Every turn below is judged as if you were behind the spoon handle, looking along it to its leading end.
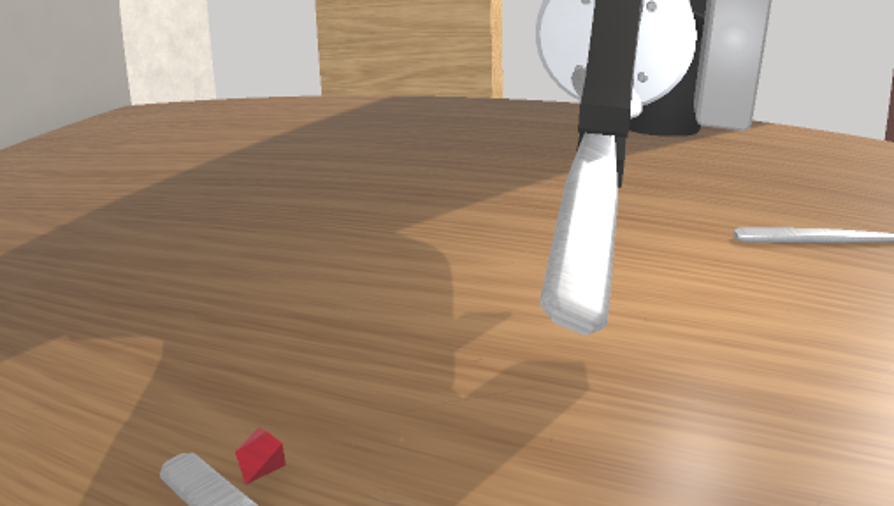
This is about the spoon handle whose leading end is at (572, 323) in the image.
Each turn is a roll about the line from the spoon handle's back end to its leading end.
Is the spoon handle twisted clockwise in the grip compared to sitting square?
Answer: no
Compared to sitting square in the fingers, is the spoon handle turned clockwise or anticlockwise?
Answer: anticlockwise
